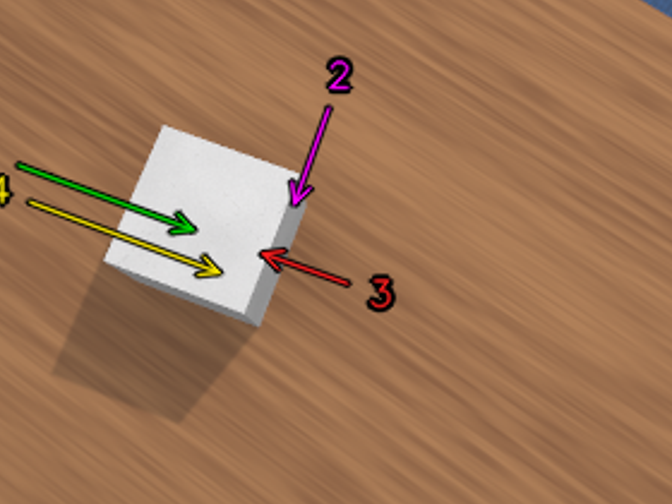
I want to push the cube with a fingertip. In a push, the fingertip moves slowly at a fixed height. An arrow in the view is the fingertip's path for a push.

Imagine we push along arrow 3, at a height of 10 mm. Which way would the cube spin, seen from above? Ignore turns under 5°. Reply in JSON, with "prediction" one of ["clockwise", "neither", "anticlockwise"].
{"prediction": "neither"}
